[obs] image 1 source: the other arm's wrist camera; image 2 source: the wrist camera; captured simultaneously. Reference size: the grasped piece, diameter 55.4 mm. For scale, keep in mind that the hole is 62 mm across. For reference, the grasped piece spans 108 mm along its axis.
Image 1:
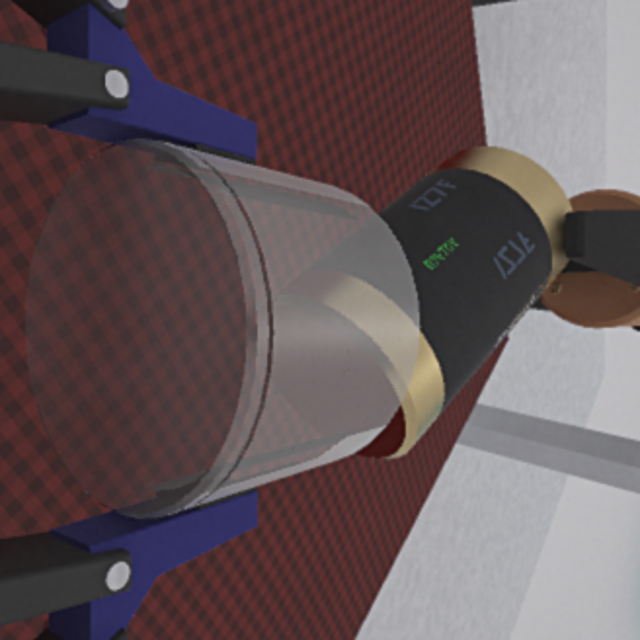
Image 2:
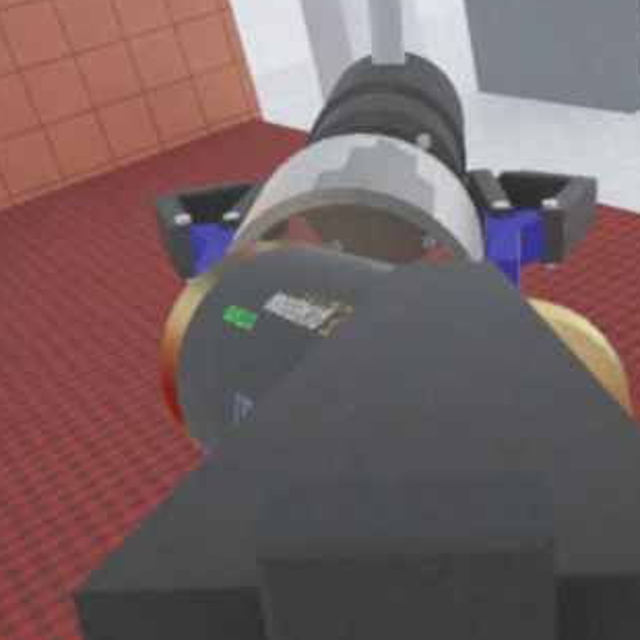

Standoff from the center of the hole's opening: 15.0 mm
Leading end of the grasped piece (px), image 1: (326, 384)
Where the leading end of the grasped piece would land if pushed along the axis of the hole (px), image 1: (290, 390)
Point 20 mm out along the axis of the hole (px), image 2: (342, 358)
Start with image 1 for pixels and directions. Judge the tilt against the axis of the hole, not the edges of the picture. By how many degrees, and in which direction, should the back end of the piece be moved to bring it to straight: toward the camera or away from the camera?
16°, away from the camera
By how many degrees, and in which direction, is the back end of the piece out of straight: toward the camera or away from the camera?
16°, toward the camera
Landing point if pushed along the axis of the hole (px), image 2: (284, 328)
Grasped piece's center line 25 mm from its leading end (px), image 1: (379, 332)
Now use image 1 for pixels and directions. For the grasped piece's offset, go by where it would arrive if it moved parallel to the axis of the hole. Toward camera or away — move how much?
3.2 mm toward the camera.
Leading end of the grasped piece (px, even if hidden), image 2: (274, 355)
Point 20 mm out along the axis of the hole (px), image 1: (340, 321)
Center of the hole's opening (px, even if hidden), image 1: (294, 323)
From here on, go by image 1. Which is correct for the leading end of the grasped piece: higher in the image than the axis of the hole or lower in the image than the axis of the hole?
Lower
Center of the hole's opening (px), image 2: (350, 322)
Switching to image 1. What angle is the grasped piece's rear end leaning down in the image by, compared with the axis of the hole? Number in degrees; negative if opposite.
-31
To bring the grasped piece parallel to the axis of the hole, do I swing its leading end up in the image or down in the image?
Up
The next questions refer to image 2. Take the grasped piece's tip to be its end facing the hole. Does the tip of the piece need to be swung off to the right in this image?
Yes.
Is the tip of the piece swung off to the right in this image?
No.
